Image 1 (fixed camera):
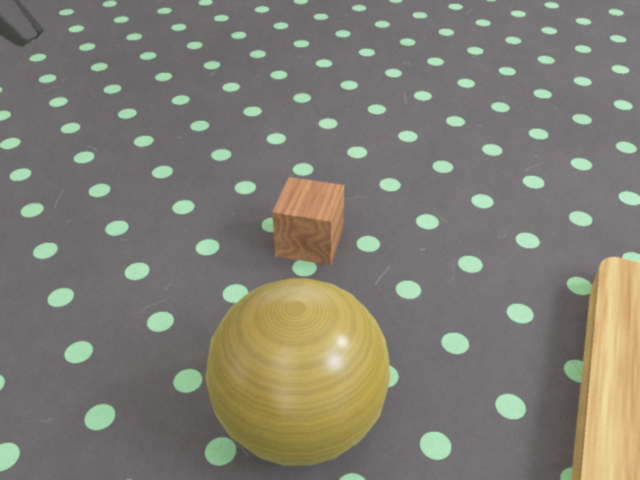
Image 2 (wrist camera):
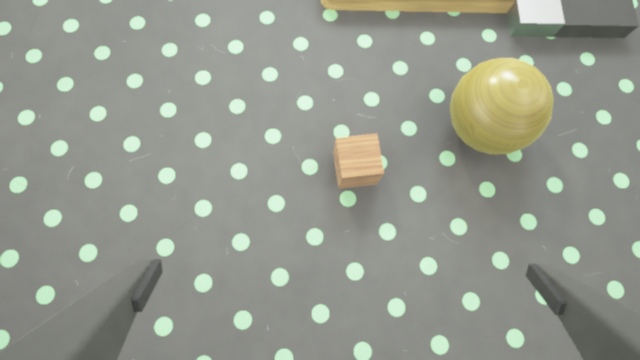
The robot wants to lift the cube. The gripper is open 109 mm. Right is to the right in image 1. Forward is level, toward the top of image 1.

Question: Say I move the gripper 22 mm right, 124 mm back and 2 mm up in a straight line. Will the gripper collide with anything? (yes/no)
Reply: no
